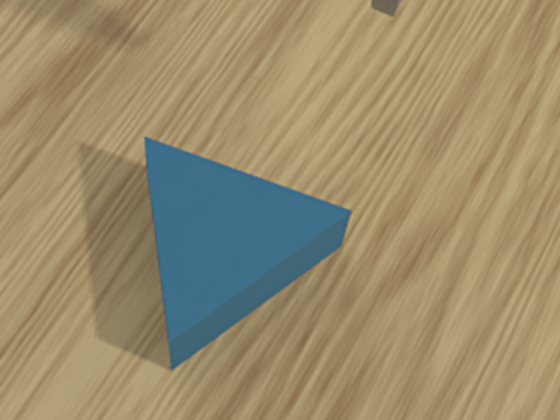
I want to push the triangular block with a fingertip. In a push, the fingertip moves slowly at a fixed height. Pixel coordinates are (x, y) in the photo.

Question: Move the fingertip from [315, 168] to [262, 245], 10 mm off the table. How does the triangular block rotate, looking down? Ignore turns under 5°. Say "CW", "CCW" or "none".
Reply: CW
